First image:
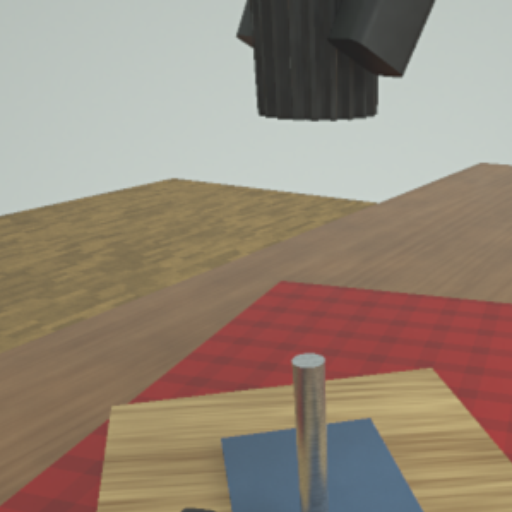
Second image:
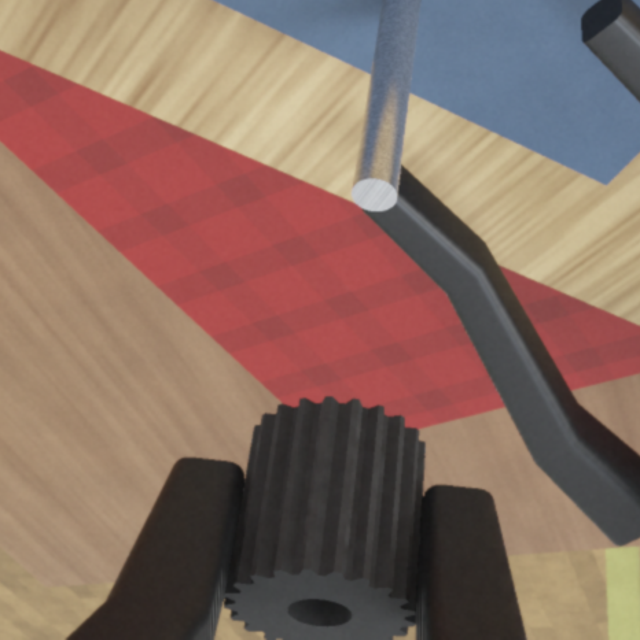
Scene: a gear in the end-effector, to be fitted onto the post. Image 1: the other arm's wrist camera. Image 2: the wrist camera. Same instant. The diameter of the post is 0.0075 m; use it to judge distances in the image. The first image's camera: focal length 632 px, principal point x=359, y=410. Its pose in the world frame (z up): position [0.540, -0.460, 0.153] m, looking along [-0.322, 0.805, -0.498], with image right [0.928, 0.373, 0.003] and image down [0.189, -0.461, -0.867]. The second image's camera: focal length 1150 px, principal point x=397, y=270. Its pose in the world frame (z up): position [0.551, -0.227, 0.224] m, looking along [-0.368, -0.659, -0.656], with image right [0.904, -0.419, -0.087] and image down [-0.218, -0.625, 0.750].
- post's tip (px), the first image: x=308, y=360
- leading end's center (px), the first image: x=318, y=113
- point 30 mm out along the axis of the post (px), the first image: x=303, y=228
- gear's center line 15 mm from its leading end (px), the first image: x=315, y=22
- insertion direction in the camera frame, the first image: [0.00, 0.87, 0.50]
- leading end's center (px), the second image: x=339, y=445
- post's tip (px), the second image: x=374, y=195
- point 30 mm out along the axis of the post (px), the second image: x=354, y=338
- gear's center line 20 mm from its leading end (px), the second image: x=322, y=586
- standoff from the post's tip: 51.3 mm
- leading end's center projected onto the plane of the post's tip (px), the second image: x=377, y=176
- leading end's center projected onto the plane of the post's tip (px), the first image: x=324, y=355
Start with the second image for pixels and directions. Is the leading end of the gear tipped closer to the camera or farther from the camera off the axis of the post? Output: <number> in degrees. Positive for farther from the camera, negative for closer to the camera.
-1
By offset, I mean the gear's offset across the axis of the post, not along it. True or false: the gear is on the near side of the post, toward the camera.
True
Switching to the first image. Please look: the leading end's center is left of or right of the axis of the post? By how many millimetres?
right, 3.7 mm
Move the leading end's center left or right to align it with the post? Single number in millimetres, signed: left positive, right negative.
3.7
